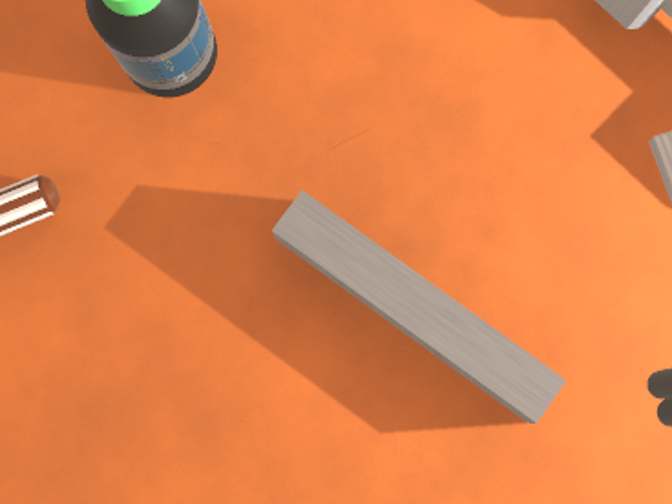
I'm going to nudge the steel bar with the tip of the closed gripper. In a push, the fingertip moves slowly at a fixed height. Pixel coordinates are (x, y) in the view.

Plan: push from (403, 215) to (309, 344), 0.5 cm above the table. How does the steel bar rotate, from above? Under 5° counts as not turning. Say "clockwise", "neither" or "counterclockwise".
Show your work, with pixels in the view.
In the view, it goes mostly down.
The center of mass is at (415, 307).
The push's line passes left of the center of mass.
Pushing down, left of the center of mass, turns it counterclockwise.
Answer: counterclockwise
